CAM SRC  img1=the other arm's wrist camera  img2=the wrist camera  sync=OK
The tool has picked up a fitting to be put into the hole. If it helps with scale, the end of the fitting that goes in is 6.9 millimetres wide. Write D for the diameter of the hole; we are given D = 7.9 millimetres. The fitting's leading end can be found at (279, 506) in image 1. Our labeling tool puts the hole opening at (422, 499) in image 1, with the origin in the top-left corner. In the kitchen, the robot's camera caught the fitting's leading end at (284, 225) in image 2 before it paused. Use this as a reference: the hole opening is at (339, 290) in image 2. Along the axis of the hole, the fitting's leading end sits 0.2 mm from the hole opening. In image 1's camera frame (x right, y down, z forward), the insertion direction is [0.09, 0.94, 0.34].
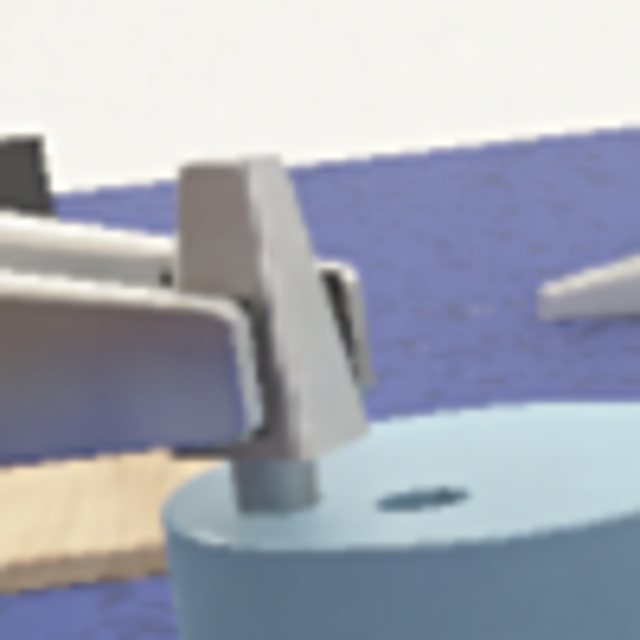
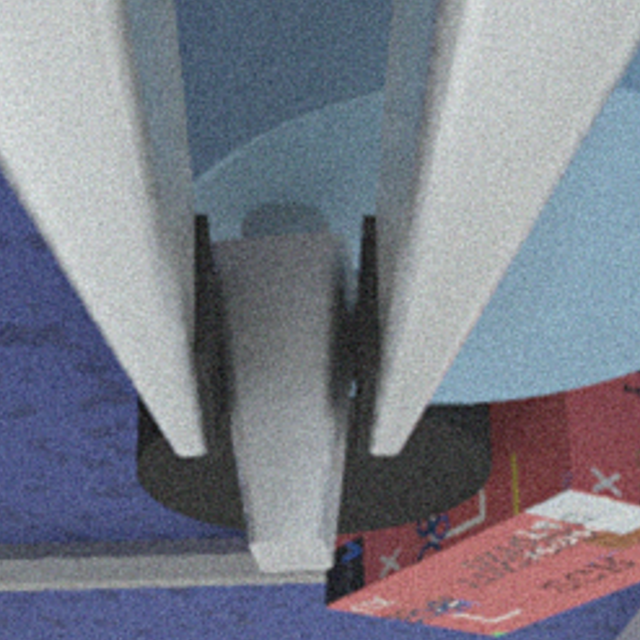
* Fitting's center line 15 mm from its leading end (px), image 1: (252, 319)
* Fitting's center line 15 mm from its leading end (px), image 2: (288, 401)
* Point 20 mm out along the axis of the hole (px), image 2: (345, 510)
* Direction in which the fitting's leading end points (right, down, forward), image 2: [-0.03, -0.96, 0.29]
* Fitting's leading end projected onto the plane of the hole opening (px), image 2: (284, 223)
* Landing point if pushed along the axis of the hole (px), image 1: (280, 508)
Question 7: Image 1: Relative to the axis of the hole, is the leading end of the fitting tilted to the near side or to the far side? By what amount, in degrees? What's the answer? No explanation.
1° to the near side
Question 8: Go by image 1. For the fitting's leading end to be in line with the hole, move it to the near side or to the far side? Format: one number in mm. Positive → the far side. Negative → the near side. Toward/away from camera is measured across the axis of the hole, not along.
-3.1
